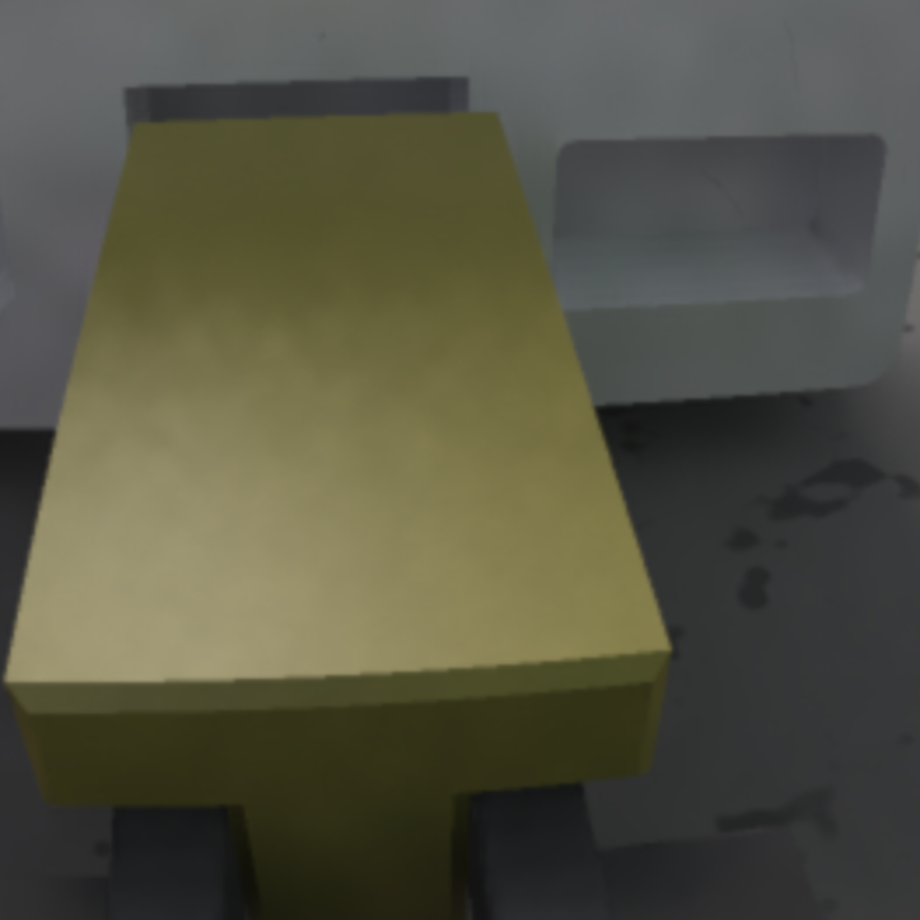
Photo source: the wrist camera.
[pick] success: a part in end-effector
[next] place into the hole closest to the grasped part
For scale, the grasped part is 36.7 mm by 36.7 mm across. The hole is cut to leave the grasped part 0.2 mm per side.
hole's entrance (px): (301, 237)
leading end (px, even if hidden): (321, 268)
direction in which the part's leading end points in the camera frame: [-0.14, -0.46, 0.88]
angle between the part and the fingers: 0°
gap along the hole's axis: 7 mm
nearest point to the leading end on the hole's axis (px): (301, 268)
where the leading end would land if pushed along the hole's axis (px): (320, 238)
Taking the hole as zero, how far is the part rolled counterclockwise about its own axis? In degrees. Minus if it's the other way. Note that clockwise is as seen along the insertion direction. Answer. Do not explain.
0
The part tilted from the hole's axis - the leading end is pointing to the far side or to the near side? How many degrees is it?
3° to the near side
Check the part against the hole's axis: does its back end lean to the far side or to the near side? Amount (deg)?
3° to the far side
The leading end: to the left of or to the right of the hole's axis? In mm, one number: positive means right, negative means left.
2
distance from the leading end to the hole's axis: 2 mm
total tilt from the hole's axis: 3°
